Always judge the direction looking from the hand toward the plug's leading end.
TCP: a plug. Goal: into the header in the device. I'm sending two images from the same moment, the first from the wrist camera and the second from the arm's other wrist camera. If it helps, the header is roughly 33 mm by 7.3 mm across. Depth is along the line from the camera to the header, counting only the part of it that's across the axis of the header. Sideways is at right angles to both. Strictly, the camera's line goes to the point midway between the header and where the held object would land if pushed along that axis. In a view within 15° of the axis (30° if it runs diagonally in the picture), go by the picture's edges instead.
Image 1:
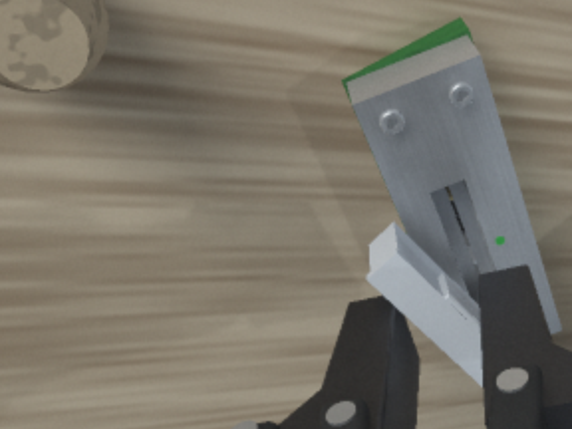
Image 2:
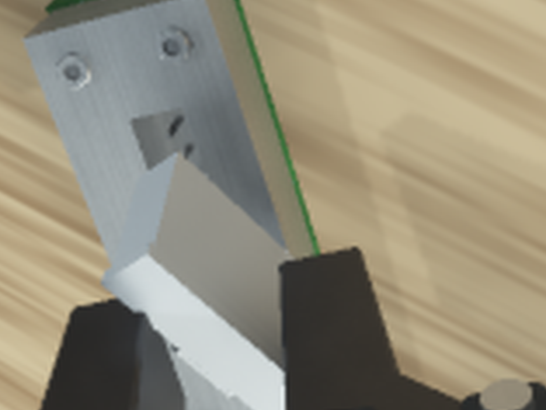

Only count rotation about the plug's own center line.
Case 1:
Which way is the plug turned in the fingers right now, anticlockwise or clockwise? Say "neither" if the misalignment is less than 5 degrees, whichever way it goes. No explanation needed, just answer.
anticlockwise

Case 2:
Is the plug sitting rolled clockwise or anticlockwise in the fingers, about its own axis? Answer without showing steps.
anticlockwise
